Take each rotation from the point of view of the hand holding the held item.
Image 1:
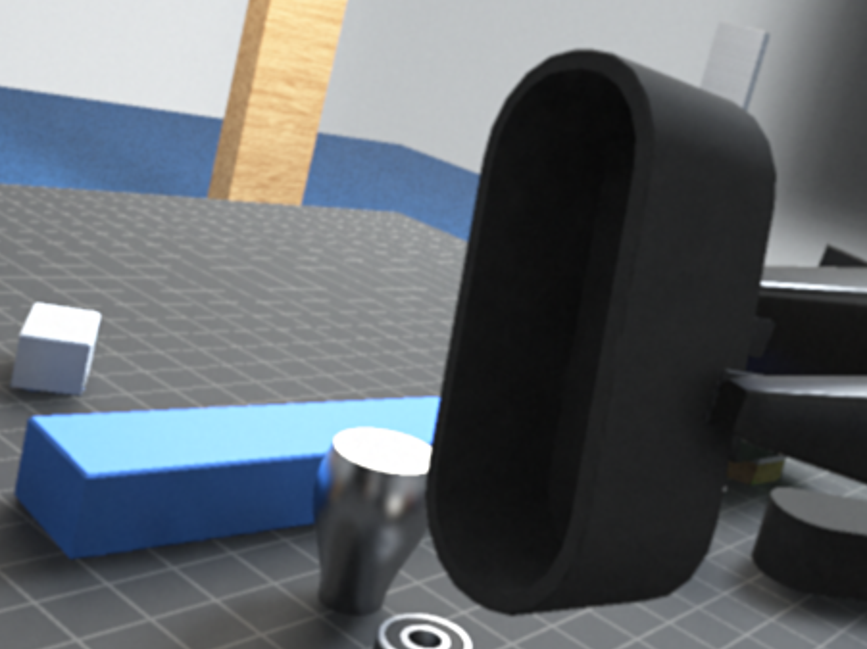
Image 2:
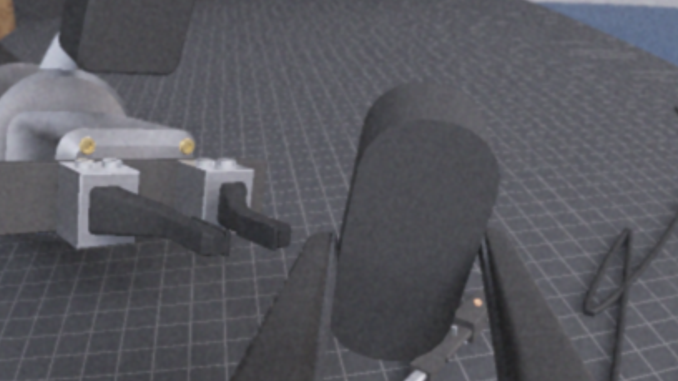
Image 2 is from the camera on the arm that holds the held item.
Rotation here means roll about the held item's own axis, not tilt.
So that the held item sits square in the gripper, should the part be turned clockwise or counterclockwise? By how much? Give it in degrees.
14° counterclockwise
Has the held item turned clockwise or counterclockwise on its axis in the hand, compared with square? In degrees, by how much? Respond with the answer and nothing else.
14° clockwise
